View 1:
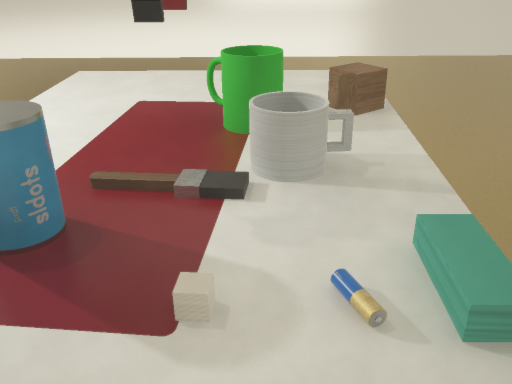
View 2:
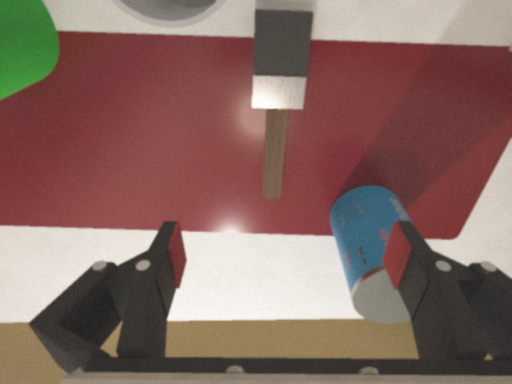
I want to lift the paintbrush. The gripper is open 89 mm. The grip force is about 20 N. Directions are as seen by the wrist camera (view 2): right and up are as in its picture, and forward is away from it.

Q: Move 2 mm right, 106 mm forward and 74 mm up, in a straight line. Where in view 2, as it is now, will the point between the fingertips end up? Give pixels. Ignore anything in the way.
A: [274, 123]

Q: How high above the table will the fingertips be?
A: 43 mm

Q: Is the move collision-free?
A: Yes.

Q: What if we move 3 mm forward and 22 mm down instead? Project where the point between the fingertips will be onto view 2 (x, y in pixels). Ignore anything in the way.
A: [284, 290]

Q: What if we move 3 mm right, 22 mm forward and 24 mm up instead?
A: [287, 187]

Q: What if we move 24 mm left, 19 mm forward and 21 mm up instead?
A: [233, 192]

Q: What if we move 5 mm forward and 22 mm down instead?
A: [284, 289]
